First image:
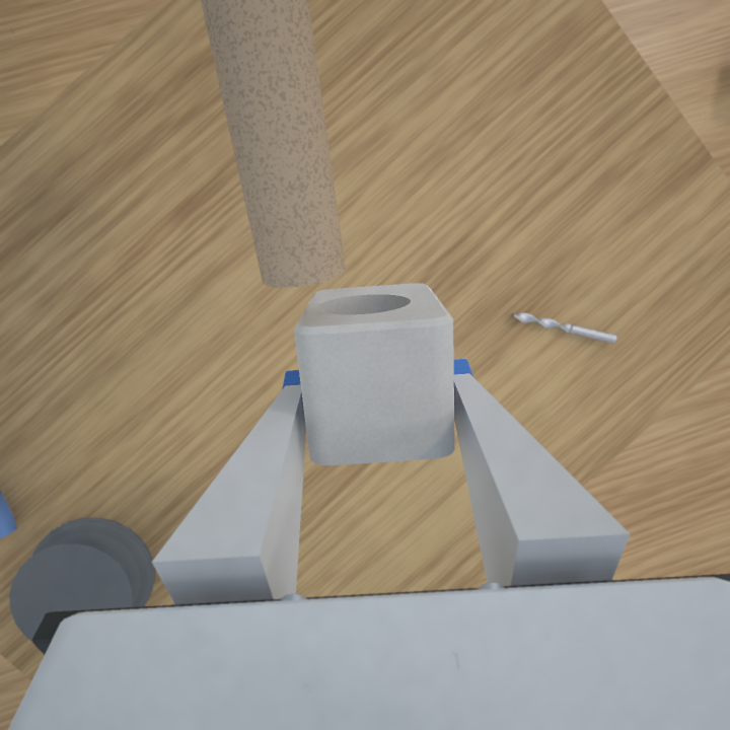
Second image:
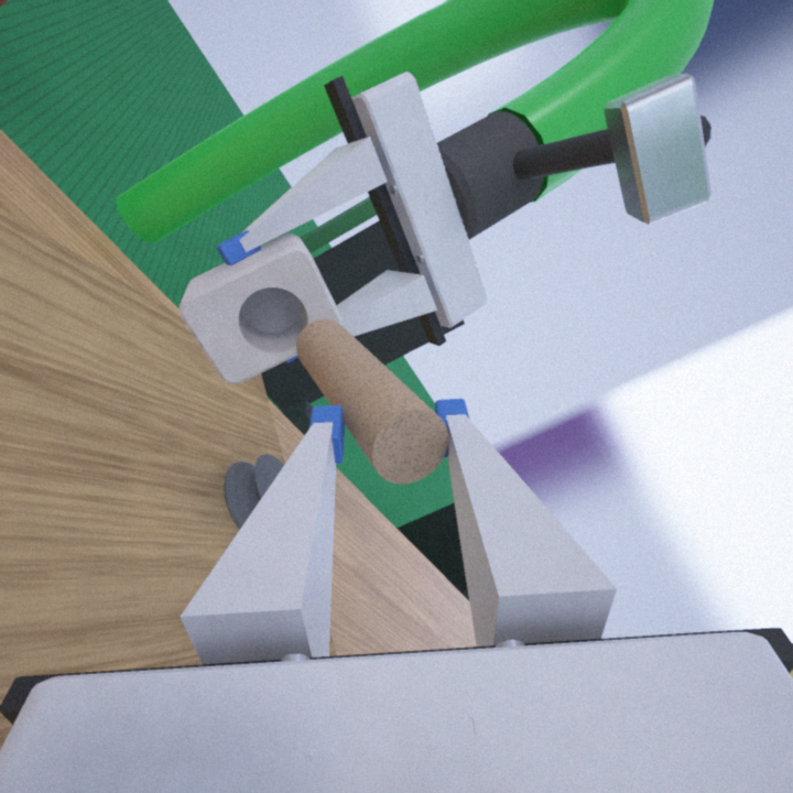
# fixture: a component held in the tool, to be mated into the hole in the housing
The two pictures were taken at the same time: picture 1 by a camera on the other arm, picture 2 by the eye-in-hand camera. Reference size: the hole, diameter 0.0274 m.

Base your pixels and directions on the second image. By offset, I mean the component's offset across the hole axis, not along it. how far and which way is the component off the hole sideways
15.9 mm right
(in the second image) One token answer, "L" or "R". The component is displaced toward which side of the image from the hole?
R
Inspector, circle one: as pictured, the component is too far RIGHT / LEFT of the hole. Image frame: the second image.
Right
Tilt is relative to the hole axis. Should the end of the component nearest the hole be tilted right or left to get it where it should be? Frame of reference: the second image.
right
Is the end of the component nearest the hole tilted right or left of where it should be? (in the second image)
left
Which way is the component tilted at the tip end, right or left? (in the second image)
Left
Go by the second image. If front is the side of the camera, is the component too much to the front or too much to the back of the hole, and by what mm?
Too much to the back, 11.6 mm.
